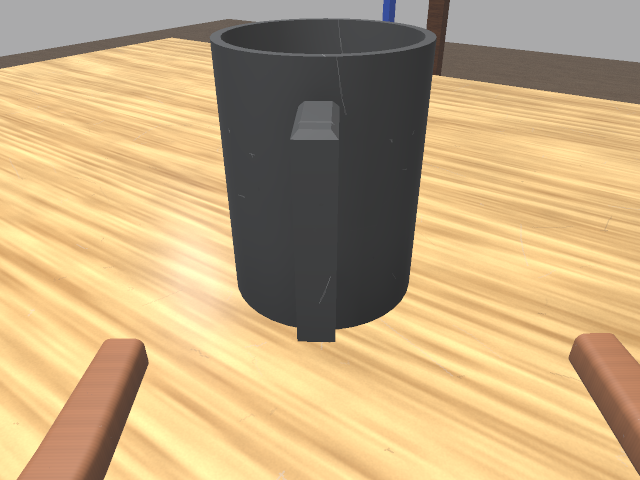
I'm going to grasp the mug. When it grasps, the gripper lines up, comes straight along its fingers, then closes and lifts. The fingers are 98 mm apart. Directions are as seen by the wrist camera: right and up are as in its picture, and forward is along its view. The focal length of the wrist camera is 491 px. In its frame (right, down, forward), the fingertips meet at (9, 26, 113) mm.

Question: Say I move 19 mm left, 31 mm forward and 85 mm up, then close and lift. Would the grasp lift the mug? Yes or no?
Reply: No

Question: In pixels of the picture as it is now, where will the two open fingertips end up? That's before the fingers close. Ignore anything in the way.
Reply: (117, 39) and (451, 37)

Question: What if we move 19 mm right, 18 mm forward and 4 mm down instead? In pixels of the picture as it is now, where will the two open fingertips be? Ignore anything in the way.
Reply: (240, 351) and (606, 346)

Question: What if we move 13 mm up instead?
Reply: (146, 297) and (571, 293)

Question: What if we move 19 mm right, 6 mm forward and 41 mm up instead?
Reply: (235, 179) and (639, 175)

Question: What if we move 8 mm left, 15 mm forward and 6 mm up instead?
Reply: (135, 317) and (512, 313)

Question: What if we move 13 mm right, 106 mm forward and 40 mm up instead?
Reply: (260, 209) and (479, 207)

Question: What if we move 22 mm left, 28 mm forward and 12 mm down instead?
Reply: (106, 371) and (446, 367)

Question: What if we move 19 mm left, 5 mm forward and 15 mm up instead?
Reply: (73, 287) and (479, 283)

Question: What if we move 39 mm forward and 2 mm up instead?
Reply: (191, 318) and (507, 314)
